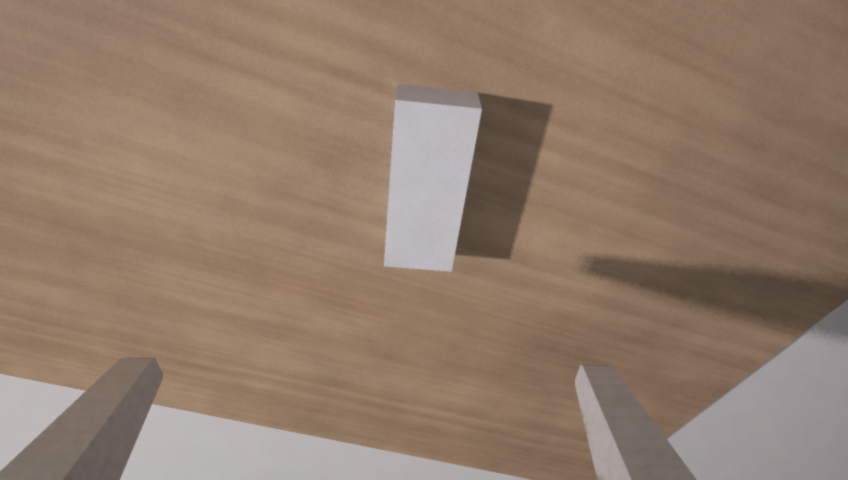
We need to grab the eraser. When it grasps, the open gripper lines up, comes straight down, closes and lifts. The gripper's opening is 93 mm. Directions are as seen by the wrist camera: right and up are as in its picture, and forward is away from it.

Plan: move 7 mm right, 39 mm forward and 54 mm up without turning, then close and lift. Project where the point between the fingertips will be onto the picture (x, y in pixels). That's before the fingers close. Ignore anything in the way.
(407, 158)

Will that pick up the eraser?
Yes

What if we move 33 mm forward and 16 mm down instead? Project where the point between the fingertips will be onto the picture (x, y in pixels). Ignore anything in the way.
(383, 393)

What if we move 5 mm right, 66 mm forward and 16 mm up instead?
(403, 274)

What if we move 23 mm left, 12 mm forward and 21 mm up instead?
(284, 269)

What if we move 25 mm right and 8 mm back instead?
(486, 379)

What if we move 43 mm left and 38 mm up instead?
(178, 199)

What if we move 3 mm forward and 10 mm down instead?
(371, 409)

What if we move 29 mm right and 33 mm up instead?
(499, 221)

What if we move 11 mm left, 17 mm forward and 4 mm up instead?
(334, 337)
